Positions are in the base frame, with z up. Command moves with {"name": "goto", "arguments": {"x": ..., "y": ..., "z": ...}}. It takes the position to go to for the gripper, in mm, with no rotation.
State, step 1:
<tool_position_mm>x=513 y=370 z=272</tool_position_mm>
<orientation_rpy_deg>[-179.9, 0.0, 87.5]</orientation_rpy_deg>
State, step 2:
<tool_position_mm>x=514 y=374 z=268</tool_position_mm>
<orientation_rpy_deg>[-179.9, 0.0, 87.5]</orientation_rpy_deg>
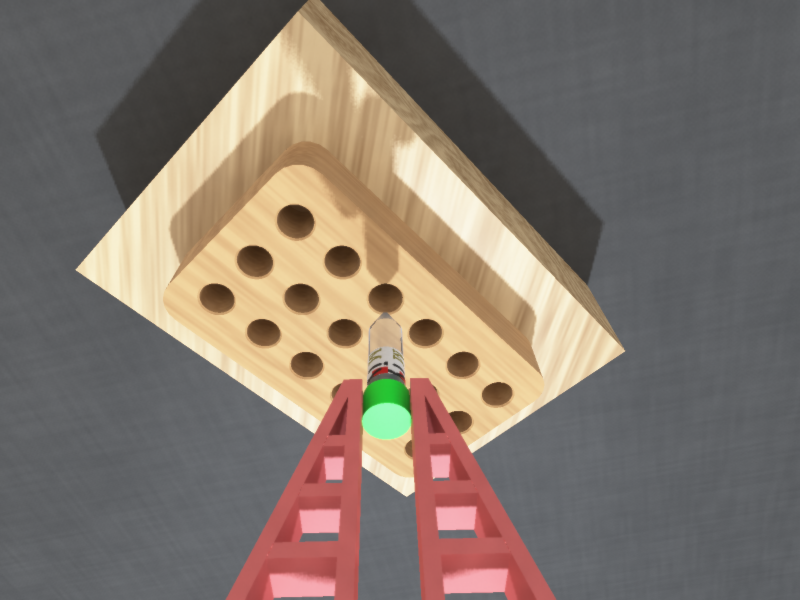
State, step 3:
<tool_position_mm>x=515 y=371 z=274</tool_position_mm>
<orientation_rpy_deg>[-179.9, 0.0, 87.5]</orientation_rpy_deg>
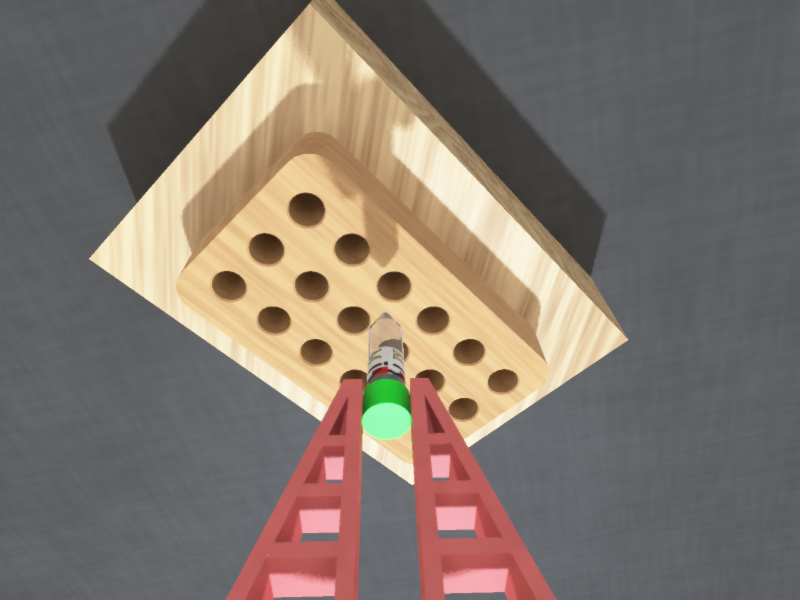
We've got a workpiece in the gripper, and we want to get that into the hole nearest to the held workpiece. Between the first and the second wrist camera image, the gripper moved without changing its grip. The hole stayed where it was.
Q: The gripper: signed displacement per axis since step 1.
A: x=2 y=1 z=2
